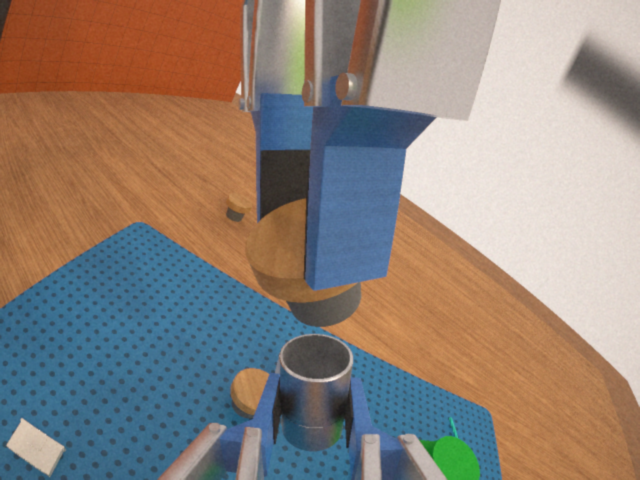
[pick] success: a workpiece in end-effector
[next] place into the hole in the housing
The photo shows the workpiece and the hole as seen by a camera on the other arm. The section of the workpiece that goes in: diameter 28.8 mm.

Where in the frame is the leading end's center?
[325, 297]
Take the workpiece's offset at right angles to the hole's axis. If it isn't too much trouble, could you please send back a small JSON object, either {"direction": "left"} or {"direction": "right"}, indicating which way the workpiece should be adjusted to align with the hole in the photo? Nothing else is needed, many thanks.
{"direction": "left"}
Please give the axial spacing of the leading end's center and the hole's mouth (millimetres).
33.2 mm
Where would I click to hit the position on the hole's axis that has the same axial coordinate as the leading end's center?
[320, 289]
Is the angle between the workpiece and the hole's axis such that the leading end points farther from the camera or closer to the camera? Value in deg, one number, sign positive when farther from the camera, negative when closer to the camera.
17
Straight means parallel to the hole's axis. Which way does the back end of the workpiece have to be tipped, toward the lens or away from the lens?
Away from the lens
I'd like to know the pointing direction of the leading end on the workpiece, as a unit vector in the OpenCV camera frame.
[0.20, 0.77, 0.60]
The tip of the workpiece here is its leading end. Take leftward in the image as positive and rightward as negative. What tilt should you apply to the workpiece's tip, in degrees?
13°
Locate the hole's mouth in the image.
[316, 355]
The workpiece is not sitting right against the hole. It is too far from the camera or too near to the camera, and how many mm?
Too near to the camera, by 5.8 mm.
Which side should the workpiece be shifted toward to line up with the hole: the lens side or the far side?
the far side
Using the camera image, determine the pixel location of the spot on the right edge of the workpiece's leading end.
[361, 294]
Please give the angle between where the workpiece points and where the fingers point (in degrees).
22 degrees
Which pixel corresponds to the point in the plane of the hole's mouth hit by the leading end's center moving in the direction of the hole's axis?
[320, 364]
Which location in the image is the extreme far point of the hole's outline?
[317, 335]
